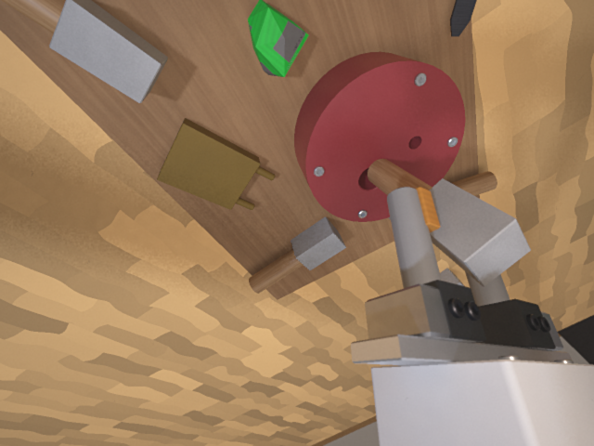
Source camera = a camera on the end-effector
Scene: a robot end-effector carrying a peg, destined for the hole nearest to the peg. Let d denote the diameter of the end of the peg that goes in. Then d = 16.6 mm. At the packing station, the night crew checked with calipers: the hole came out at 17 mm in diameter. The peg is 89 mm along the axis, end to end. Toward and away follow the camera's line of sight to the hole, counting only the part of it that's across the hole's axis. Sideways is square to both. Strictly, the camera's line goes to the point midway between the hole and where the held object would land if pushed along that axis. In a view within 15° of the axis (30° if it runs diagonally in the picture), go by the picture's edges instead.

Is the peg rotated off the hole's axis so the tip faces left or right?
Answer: Left
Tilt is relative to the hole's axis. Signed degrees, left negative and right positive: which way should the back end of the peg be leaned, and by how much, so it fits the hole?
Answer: -7°
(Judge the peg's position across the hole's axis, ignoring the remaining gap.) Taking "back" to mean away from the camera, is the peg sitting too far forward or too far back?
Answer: too far forward
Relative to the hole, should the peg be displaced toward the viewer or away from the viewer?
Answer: Away from the viewer
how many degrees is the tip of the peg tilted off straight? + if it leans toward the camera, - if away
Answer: -3°
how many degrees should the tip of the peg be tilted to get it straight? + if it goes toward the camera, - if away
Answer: +3°
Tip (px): [379, 171]
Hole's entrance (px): [371, 179]
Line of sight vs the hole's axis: 39°
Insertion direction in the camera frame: [-0.21, -0.60, 0.77]
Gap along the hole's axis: 1.9 mm
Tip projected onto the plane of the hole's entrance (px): [378, 170]
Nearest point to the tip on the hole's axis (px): [372, 180]
